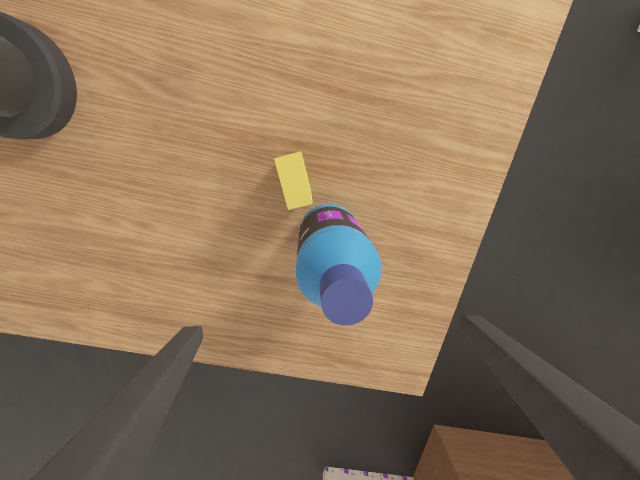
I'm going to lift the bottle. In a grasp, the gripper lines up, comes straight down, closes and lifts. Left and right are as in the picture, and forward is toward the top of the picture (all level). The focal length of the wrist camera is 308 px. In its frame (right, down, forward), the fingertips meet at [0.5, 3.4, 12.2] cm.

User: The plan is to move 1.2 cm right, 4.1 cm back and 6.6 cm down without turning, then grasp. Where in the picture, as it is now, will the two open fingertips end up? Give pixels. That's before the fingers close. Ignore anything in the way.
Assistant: [262, 328] and [421, 322]

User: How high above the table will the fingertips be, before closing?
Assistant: 11.7 cm

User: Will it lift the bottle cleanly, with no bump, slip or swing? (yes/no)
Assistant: no
